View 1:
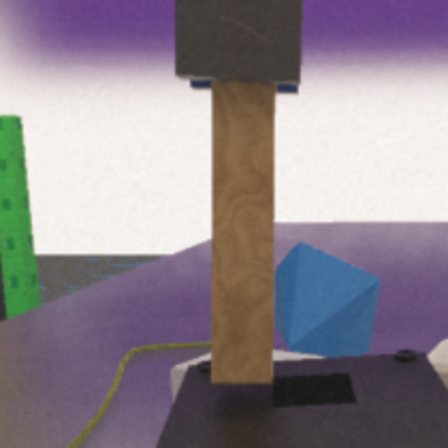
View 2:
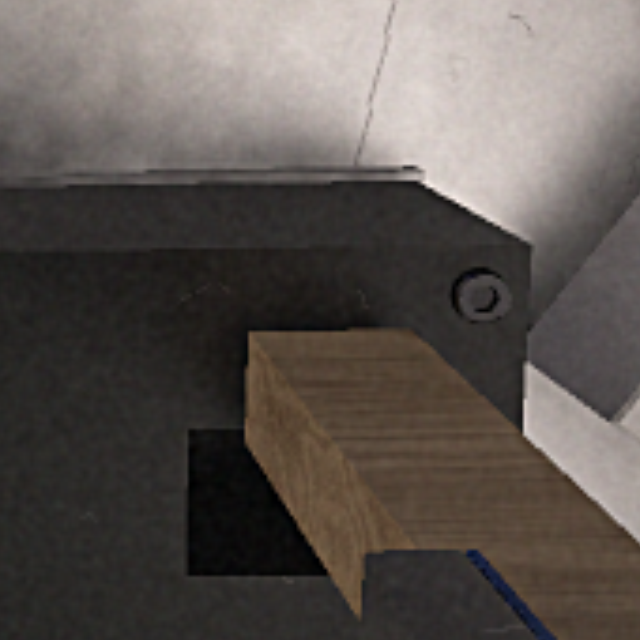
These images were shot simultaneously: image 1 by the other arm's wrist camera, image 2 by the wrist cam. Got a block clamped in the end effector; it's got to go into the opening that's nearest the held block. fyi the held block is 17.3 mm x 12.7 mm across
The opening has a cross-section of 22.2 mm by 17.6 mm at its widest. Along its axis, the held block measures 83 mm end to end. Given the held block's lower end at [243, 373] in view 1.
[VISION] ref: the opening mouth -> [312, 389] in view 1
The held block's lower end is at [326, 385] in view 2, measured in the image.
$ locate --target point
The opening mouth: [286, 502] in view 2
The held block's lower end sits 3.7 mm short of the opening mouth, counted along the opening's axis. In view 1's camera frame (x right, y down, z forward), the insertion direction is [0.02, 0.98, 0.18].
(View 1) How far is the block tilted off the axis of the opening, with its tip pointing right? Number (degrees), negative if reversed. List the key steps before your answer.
Tip at [243, 373]
50 mm back along its center line: [244, 143]
If it were straight, that would be at [231, 143]
The difference has a component of 13.2 px right
At about 4.82 px/mm, that's 13.2 / 4.82 = 2.7 mm
Its tail end leans asin(2.7 / 50) = 3° that way, so its tip points left
So: -3

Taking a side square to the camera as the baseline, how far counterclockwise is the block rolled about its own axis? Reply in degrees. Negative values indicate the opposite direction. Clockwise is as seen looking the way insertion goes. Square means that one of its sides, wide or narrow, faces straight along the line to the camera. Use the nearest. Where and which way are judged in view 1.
-3

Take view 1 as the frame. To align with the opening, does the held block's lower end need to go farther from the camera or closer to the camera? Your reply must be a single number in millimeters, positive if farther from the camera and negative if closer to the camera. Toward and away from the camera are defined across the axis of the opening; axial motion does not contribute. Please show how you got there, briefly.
View 1: tip at [243, 373], opening at [312, 389]
View 2: tip at [326, 385], opening at [286, 502]
Let g be the gap along the axis, d the offset away from view 1's camera, and s the offset to the right in view 1
s ≈ -14.9 mm
In view 1 it looks 4.3 mm out along the axis: 0.95 g + 0.3 d + 0.01 s = 4.3
In view 2 it looks 10.6 mm across the axis (right is positive): 0.85 d - 0.53 s = 10.6
Solving: g = 3.7 mm, d = 3.2 mm
So: -3.2

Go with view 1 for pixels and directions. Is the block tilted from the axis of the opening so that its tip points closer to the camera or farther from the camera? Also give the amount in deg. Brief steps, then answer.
If it were straight, the block would be seen about 74° from end-on
It's seen about 75° from end-on
Its tail end leans 75 - 74 = 1° farther from the camera, so its tip points closer to the camera
So: 1 degree closer
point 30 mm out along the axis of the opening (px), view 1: [307, 254]
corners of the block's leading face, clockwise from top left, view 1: [217, 363], [273, 363], [272, 383], [211, 384]
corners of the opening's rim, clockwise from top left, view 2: [188, 428], [390, 427], [384, 575], [185, 575]
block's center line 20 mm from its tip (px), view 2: [389, 461]
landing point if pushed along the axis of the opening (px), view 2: [317, 374]
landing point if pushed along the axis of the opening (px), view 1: [244, 389]

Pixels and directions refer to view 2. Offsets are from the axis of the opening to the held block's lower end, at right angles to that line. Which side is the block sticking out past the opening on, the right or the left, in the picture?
right
